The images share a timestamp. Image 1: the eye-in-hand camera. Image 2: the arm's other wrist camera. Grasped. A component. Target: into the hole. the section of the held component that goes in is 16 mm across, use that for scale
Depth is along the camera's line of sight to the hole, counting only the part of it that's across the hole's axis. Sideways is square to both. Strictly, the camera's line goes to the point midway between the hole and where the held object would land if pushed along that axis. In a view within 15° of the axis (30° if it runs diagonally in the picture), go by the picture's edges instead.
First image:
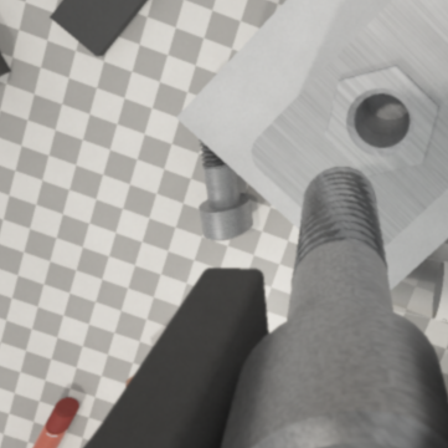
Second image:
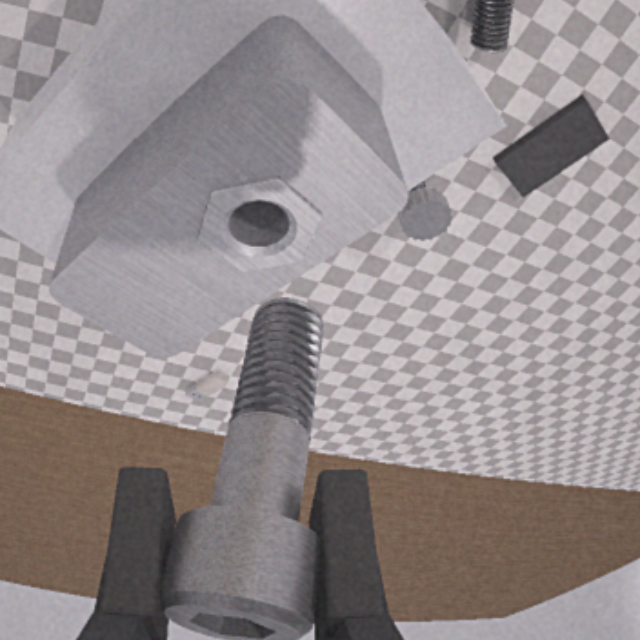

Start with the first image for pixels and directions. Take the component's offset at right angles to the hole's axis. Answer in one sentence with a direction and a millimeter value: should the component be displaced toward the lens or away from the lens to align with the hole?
It should be displaced 8.7 mm toward the lens.
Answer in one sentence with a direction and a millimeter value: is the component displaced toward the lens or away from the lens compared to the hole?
It is displaced 8.7 mm away from the lens.
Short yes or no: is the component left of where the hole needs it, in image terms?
Yes
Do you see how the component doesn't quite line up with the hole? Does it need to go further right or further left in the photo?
It needs to go further right.
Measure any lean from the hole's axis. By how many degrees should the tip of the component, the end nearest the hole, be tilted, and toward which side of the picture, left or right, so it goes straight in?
10.3° to the right
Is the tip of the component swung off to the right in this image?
No.
